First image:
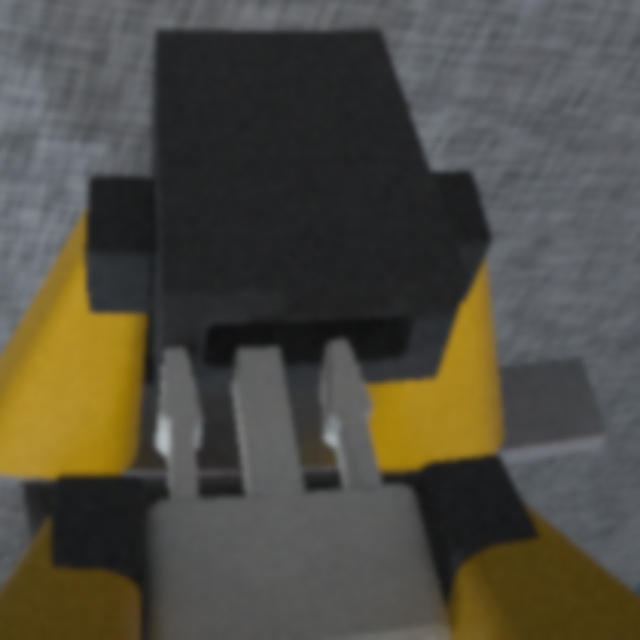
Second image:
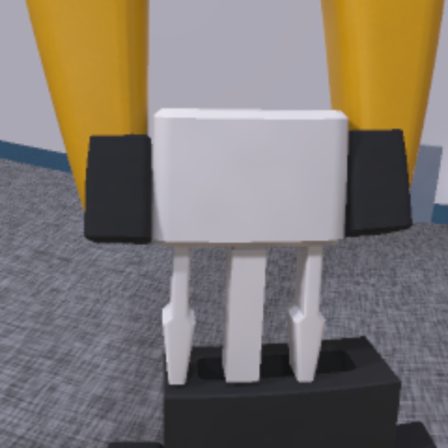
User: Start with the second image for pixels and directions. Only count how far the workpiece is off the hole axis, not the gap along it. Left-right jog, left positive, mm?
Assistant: -5.6 mm
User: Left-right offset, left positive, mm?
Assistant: 5.6 mm
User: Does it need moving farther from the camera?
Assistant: Yes.
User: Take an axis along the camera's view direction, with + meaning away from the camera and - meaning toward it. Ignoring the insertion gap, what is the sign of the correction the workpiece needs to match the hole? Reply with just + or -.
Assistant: +
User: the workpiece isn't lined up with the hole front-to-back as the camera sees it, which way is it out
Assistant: forward, toward the camera
